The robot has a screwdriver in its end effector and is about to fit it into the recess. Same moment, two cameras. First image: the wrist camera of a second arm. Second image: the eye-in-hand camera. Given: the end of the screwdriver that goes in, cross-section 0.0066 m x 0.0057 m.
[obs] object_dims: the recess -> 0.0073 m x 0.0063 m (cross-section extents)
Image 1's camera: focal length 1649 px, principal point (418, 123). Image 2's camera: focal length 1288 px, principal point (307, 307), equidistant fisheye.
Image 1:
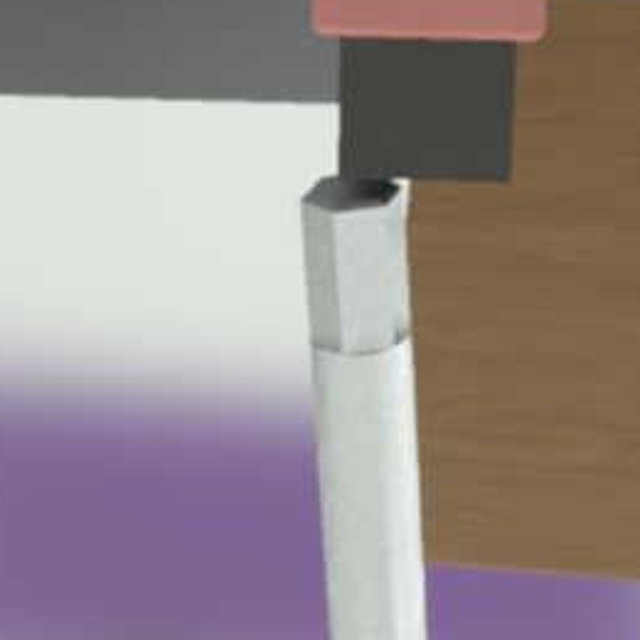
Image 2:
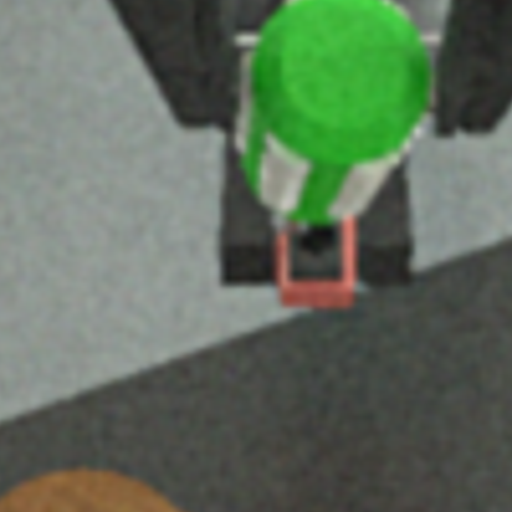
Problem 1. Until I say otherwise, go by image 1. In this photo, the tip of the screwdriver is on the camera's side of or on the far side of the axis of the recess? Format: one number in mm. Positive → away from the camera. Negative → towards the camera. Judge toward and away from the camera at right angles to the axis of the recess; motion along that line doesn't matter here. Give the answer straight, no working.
-2.7

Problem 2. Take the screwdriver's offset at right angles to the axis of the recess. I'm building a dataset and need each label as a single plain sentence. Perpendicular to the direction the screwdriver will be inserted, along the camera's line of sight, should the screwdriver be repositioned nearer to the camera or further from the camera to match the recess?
It should be repositioned further from the camera.

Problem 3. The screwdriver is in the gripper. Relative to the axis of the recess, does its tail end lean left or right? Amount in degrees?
right, 4°

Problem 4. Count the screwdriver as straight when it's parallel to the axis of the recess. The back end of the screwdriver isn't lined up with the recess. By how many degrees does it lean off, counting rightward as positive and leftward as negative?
+4°

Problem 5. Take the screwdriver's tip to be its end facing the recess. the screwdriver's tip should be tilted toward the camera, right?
no

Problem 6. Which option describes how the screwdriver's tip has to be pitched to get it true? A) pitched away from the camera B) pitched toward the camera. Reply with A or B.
A

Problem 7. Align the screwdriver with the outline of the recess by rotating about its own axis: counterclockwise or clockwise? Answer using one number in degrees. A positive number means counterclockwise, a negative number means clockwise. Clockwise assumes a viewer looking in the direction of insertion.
-17
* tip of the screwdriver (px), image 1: (351, 187)
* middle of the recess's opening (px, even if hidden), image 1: (424, 158)
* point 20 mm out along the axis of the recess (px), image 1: (416, 452)
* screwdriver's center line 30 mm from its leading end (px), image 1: (376, 594)
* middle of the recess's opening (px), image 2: (316, 237)
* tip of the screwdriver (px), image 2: (290, 219)
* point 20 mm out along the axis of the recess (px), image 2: (317, 202)
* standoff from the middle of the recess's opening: 1.3 mm
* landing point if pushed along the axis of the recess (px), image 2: (290, 222)
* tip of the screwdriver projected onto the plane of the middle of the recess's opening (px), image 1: (351, 167)
